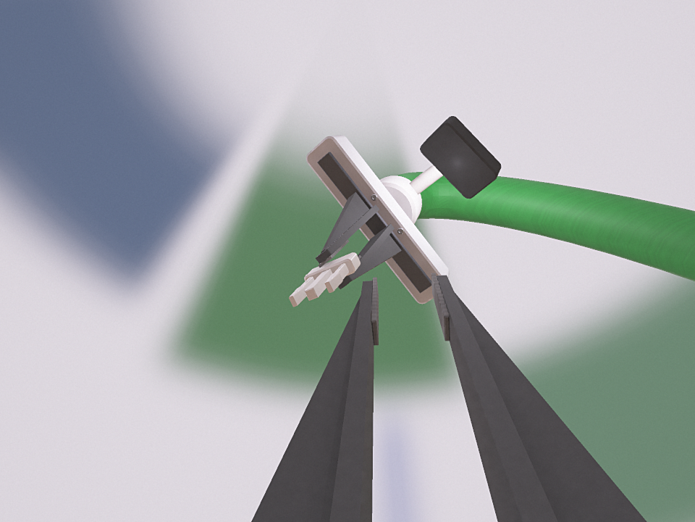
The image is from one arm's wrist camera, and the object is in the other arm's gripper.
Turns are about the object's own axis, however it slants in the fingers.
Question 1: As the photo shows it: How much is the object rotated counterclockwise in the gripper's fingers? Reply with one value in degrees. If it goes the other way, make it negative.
-14

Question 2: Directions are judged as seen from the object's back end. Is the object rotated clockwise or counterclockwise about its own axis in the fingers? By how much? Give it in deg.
counterclockwise, 14°
